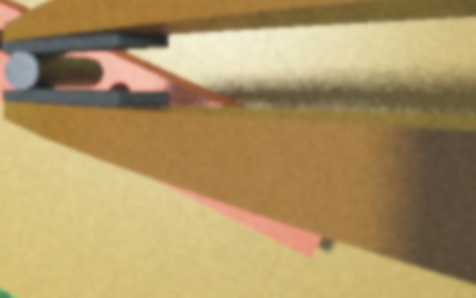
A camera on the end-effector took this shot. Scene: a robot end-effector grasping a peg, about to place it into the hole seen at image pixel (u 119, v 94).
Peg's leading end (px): [89, 72]
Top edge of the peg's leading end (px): [88, 57]
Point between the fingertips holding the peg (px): [26, 71]
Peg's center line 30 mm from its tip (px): [26, 70]
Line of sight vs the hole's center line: 17.8°
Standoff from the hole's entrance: 41.7 mm
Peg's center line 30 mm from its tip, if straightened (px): [28, 75]
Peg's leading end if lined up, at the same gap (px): [58, 102]
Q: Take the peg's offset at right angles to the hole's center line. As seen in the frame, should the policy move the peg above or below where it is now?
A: Below
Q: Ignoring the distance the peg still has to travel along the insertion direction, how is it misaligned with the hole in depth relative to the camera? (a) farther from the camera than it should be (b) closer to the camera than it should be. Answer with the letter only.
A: b
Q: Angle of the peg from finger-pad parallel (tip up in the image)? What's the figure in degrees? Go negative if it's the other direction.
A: 0.0
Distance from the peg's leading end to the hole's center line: 9.3 mm
